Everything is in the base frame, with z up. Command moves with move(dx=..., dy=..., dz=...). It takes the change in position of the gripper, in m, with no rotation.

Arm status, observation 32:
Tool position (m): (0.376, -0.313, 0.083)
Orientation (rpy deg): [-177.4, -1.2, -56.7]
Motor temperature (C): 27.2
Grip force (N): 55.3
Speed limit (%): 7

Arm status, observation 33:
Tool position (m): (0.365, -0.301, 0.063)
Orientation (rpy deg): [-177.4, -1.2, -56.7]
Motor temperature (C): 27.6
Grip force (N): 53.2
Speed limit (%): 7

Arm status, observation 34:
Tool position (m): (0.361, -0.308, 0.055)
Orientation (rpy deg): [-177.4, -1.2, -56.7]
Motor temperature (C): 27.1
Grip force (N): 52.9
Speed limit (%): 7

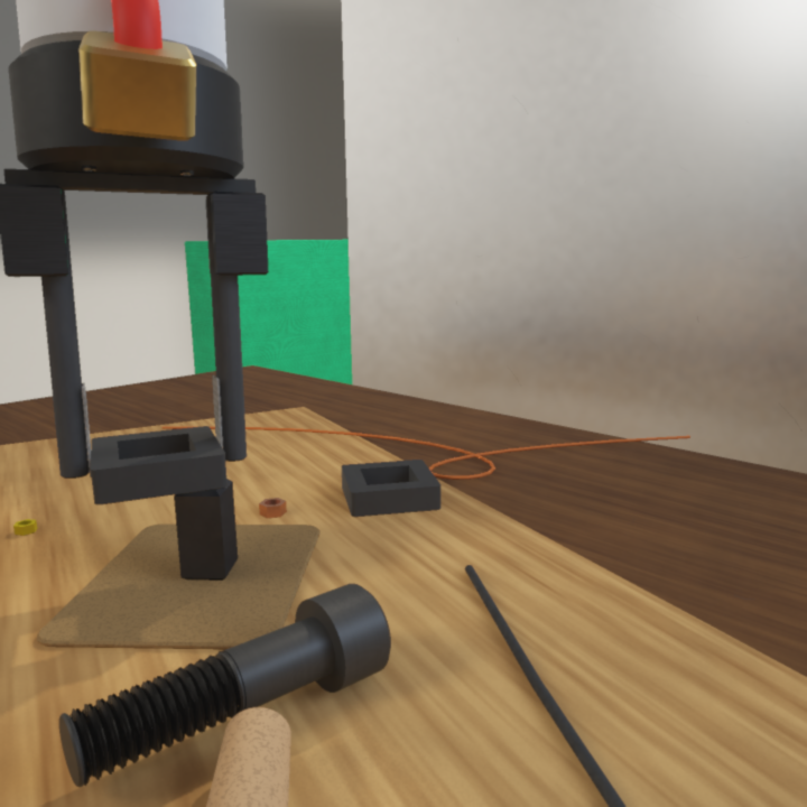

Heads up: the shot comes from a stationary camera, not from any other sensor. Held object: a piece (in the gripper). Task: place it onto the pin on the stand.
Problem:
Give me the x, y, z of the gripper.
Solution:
(0.361, -0.308, 0.055)

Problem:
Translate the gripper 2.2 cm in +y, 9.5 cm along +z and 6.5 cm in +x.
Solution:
move(dx=0.065, dy=0.022, dz=0.095)

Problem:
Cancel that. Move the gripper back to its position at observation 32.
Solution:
move(dx=0.015, dy=-0.005, dz=0.028)
